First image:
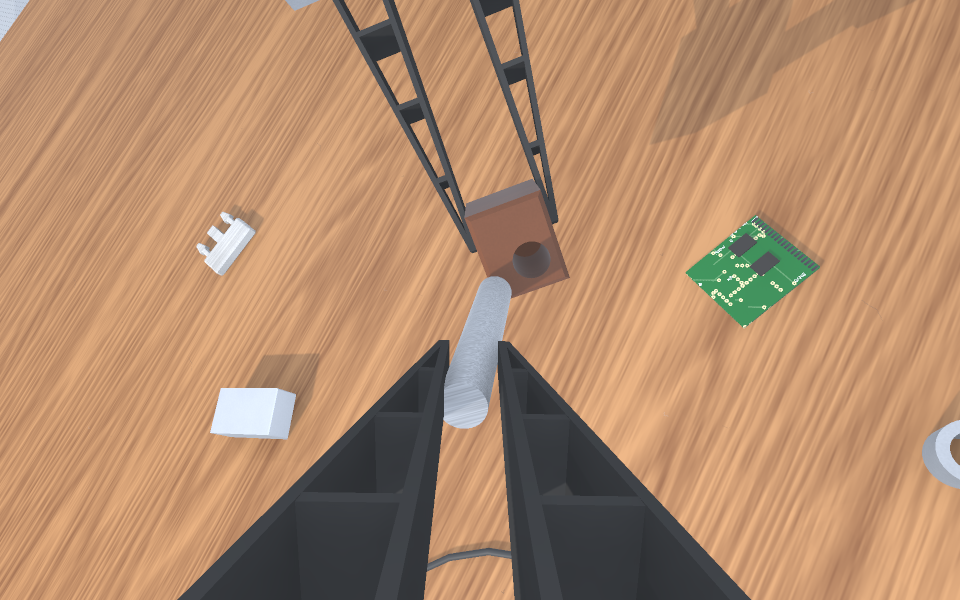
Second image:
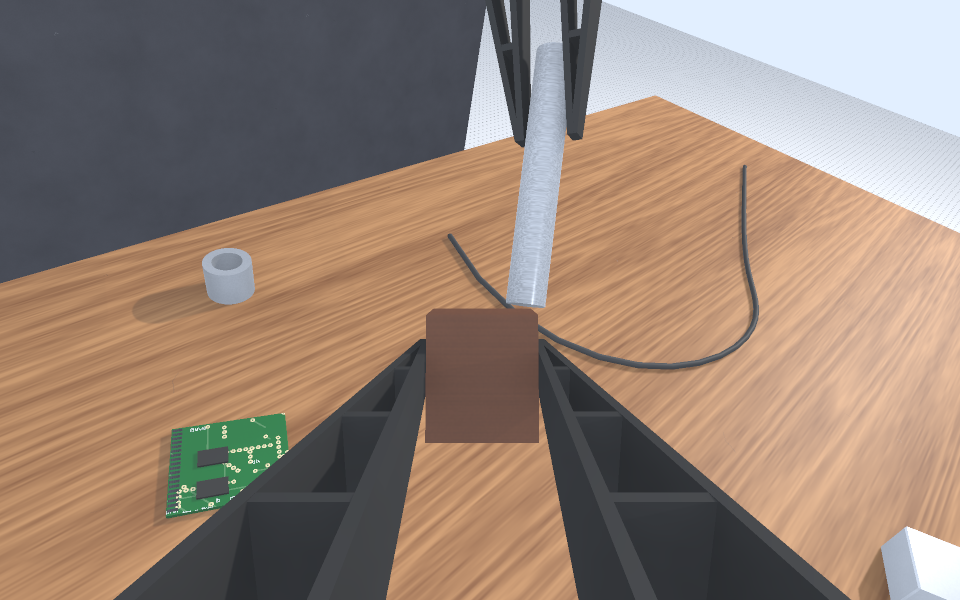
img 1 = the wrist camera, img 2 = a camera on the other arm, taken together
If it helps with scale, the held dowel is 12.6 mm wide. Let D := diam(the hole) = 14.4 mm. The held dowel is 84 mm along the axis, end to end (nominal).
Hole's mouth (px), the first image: [531, 260]
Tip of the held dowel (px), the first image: [494, 292]
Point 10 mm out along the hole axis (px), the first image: [533, 267]
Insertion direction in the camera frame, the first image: [-0.01, -0.32, 0.95]
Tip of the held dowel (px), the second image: [525, 305]
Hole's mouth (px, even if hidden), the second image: [471, 314]
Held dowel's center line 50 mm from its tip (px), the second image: [543, 152]
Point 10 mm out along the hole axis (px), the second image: [471, 282]
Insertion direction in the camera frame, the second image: [0.00, 1.00, -0.09]
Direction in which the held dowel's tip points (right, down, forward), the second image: [-0.12, 0.99, -0.07]
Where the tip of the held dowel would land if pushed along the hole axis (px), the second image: [525, 315]
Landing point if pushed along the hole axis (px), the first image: [494, 289]

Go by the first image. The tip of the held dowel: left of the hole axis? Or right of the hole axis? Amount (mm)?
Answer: Left, 16.0 mm

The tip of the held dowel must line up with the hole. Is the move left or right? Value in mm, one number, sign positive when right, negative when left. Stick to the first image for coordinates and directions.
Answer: 16.0

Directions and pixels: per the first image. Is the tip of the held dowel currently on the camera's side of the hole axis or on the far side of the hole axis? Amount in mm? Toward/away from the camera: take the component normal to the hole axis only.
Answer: Far side, 8.5 mm

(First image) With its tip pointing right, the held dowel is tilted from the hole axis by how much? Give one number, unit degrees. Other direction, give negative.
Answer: 7
